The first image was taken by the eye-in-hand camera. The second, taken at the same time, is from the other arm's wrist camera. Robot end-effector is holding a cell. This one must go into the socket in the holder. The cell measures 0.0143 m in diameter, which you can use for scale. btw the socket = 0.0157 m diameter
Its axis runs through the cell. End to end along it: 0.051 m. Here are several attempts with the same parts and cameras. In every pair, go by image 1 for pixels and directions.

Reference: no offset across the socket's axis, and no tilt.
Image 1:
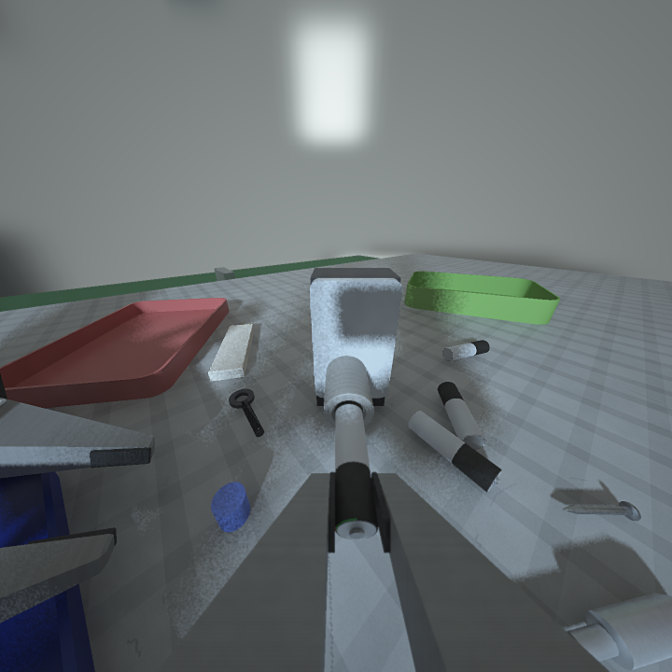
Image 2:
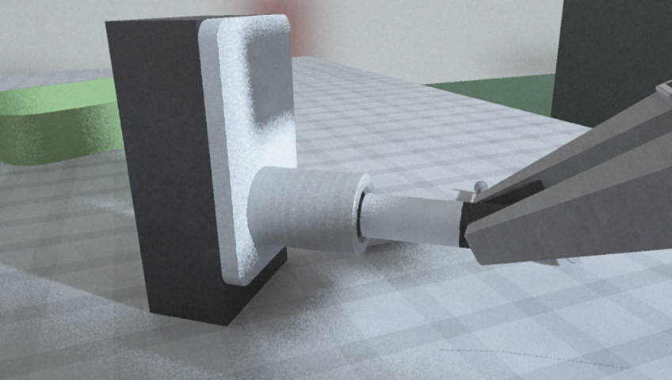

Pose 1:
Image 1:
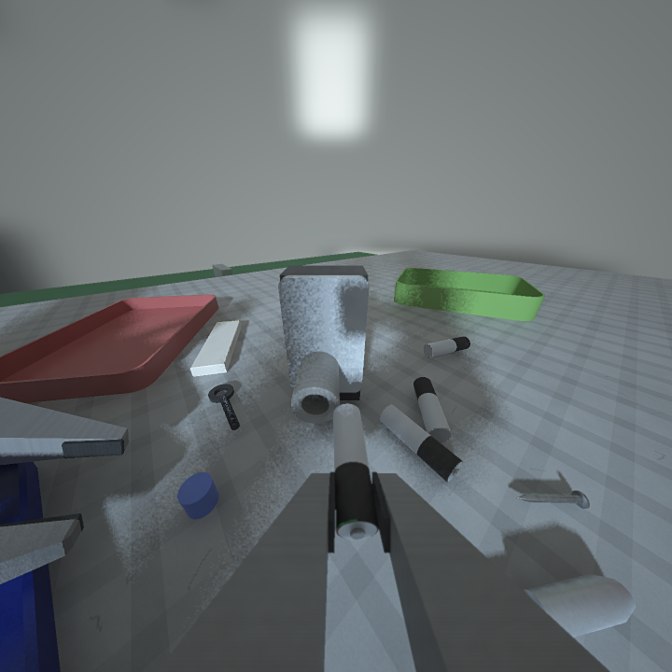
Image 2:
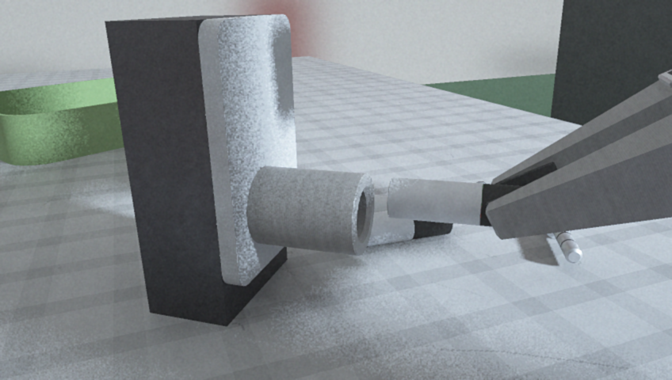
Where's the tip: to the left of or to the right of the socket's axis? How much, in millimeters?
17.1 mm right
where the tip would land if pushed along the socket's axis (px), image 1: (346, 406)
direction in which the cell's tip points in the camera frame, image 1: [-0.03, -0.47, 0.88]
